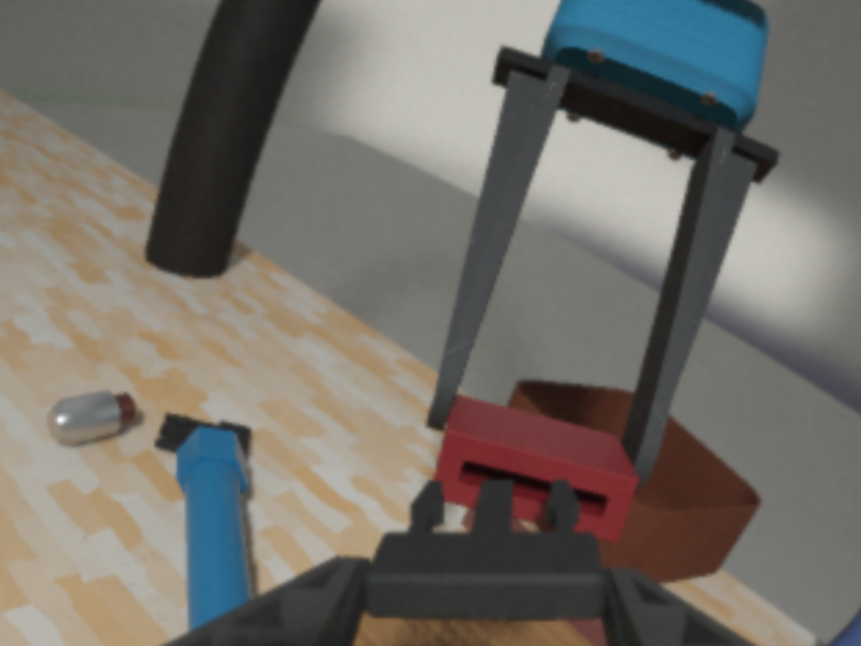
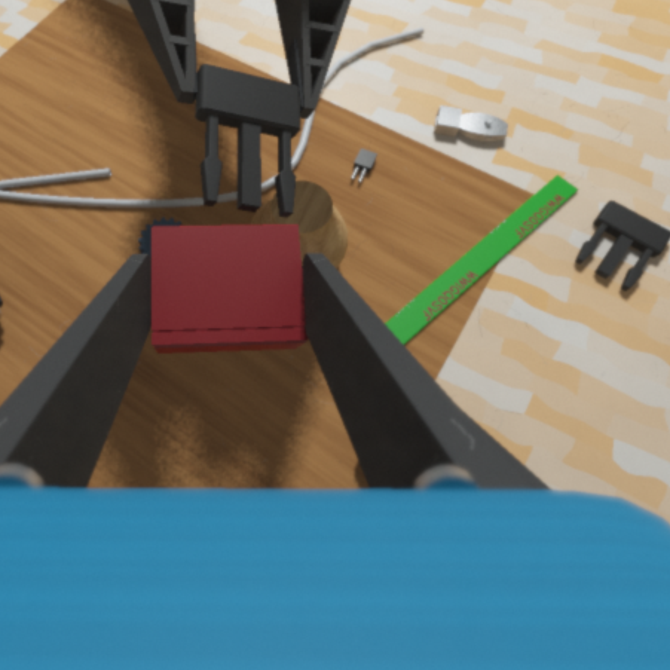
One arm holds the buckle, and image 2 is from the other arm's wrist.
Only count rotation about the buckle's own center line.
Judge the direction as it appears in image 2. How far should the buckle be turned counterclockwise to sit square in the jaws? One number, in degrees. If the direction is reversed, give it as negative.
4
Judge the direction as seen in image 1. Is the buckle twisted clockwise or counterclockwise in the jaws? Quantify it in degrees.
counterclockwise, 4°
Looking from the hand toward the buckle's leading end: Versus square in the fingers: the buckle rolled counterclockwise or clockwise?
counterclockwise
